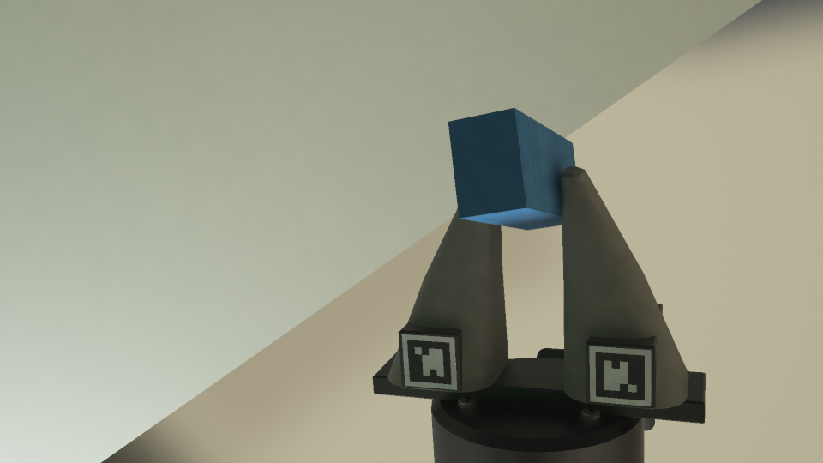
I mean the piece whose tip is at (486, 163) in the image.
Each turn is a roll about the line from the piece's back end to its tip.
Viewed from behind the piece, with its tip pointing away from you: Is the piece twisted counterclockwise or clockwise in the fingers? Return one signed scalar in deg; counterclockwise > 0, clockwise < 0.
-9

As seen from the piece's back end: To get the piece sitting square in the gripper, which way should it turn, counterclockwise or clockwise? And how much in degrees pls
Counterclockwise, 9°

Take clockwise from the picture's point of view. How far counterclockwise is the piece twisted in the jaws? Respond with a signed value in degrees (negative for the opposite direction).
9

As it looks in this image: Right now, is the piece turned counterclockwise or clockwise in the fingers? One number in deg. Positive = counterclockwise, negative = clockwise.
9
